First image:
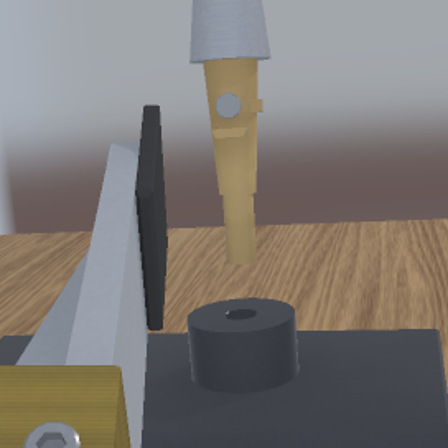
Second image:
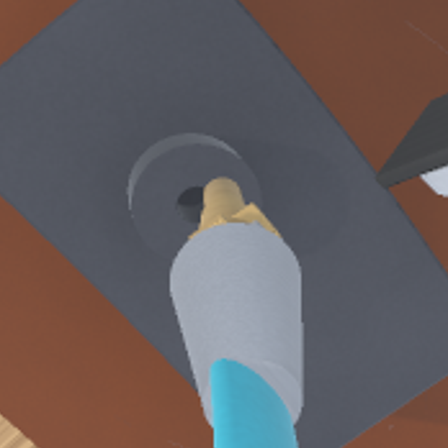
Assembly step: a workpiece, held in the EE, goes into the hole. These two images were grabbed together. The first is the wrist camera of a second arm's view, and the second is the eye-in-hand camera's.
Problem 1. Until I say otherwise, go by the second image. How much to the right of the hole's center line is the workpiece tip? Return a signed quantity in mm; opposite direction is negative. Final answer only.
2.0

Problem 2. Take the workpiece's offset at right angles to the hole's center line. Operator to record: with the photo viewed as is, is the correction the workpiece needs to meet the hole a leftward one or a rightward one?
Leftward

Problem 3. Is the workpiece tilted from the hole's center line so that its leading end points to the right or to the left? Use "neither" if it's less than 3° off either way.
Right

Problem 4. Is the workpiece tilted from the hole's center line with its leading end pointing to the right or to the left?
Right

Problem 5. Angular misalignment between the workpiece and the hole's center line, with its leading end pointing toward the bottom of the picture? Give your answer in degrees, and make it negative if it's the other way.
-4

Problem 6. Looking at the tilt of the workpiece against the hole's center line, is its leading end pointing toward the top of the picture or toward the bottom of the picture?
Up

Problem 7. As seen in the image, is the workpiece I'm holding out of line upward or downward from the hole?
upward

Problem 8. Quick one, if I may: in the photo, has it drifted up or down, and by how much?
Up, 3.5 mm

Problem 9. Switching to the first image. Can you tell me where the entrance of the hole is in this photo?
[240, 314]

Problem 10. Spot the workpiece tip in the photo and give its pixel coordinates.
[241, 262]

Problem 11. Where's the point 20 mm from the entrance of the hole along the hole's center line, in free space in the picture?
[231, 189]

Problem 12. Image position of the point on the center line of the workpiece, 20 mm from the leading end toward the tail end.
[234, 129]

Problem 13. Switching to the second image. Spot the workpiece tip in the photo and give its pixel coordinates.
[222, 194]

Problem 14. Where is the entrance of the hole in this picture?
[197, 205]

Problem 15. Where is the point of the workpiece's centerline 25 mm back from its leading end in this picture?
[233, 264]

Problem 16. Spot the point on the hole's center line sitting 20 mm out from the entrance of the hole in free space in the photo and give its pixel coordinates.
[216, 243]

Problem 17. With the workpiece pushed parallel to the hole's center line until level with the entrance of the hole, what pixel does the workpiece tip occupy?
[212, 180]

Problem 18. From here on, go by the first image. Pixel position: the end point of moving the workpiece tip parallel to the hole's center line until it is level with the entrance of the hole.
[246, 321]
